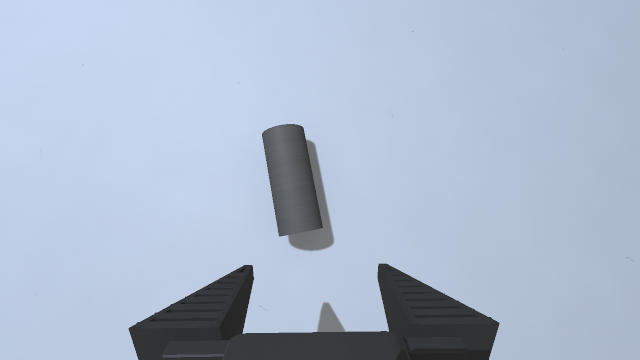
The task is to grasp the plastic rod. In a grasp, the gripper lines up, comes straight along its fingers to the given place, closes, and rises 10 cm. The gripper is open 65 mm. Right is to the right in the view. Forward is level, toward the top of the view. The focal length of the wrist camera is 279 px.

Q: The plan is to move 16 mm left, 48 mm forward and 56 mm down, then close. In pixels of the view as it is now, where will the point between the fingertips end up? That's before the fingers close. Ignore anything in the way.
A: (293, 193)

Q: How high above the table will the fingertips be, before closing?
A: 37 mm

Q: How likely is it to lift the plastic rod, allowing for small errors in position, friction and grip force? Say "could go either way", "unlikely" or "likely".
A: unlikely

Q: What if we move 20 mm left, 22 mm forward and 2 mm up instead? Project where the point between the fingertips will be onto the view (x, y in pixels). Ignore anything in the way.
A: (278, 228)

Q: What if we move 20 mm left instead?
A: (276, 271)

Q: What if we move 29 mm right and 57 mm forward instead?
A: (367, 164)

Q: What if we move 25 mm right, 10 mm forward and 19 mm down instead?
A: (357, 248)
